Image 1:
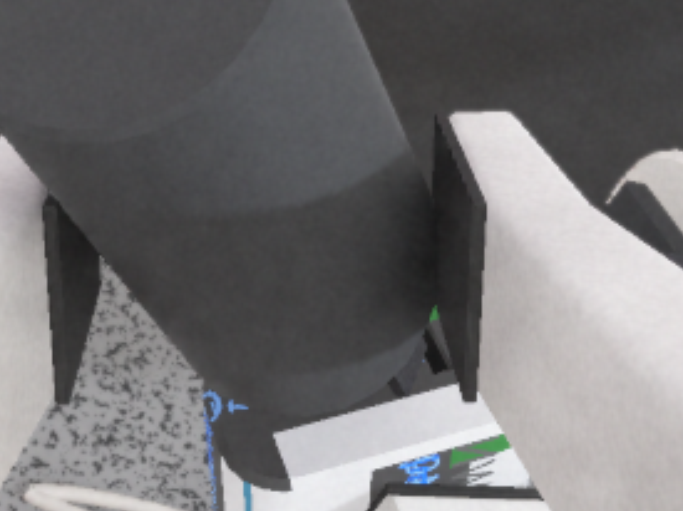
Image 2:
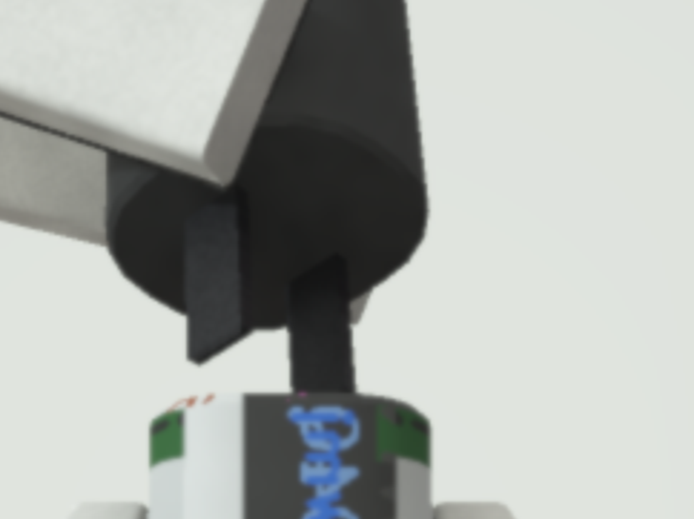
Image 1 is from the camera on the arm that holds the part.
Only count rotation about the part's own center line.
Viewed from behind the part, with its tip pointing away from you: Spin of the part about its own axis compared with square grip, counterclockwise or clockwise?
clockwise

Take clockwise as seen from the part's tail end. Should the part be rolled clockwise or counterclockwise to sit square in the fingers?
counterclockwise
